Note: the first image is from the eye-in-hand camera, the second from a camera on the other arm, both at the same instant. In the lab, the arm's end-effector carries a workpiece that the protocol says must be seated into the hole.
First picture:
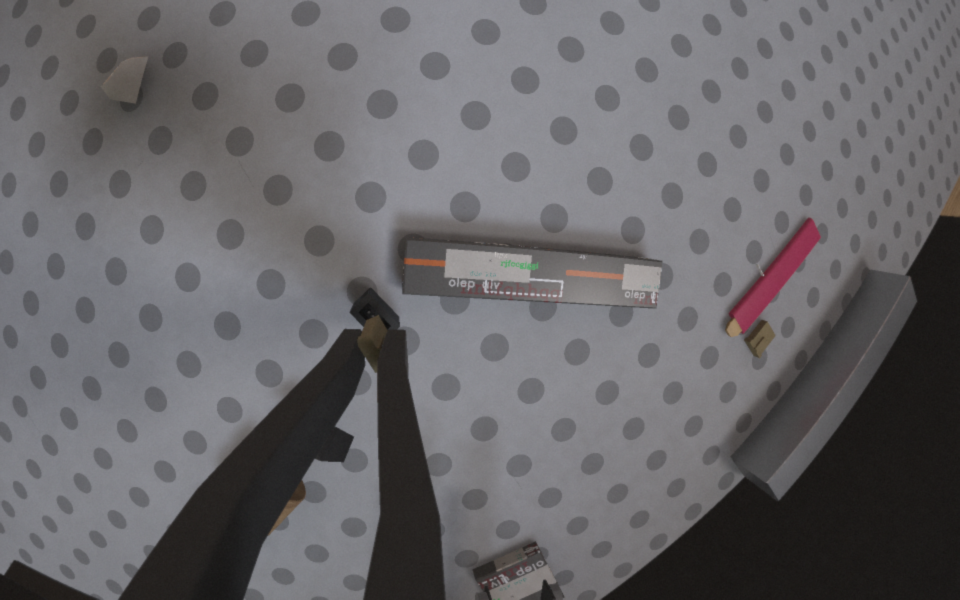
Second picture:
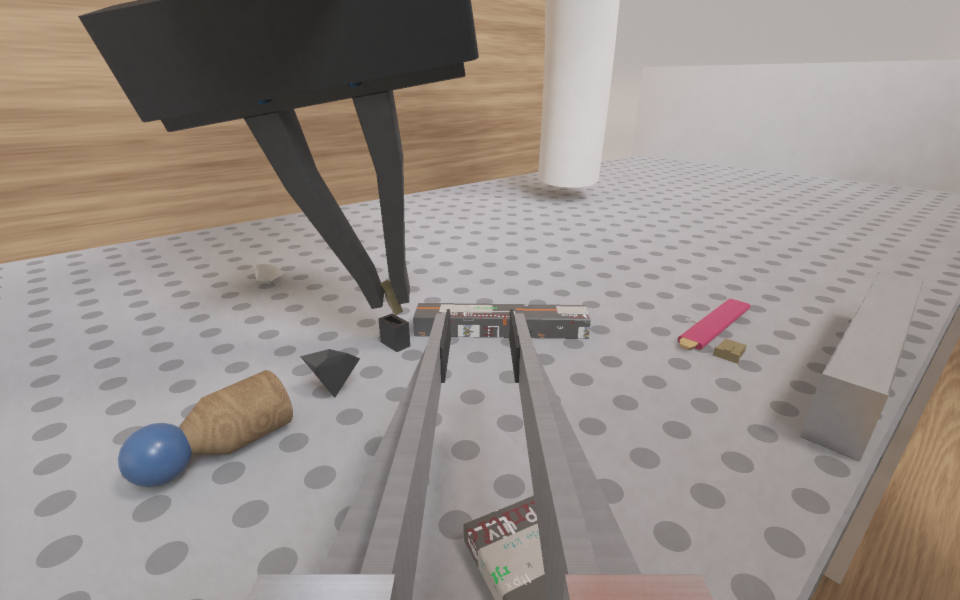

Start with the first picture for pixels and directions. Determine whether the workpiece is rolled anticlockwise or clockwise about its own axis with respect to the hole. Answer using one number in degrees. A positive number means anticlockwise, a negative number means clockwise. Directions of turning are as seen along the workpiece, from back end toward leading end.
-17

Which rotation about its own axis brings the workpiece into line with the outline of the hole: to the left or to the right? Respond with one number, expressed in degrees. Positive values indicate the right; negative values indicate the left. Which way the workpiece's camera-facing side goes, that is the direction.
-17

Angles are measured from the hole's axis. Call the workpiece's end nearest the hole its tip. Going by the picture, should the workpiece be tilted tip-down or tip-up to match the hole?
tip-down

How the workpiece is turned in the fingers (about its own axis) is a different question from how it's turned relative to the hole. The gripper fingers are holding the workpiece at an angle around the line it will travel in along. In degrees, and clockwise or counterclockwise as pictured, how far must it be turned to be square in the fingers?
25 degrees, clockwise

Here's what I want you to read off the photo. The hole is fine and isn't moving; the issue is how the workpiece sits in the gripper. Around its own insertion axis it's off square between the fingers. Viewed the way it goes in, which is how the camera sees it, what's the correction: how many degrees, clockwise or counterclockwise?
25 degrees clockwise

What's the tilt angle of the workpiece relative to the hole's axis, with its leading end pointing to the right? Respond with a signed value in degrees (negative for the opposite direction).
9

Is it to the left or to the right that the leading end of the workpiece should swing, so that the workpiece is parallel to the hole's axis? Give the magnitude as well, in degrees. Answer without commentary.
9° left

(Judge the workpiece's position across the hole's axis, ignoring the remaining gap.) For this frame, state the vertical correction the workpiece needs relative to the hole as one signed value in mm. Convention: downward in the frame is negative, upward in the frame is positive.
+2 mm

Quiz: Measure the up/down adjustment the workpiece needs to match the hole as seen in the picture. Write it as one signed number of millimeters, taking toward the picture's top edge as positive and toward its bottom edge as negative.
+2 mm
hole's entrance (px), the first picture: (374, 319)
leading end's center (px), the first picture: (380, 330)
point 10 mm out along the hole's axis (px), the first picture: (373, 325)
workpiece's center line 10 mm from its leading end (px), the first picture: (375, 346)
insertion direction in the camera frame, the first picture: [-0.17, -0.17, 0.97]
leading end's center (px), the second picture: (395, 308)
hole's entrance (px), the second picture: (393, 320)
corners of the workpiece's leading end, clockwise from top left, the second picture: (388, 305), (396, 301), (403, 312), (395, 315)
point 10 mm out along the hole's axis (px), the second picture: (391, 304)
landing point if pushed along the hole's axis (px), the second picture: (397, 322)
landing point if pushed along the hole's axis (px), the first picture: (381, 325)
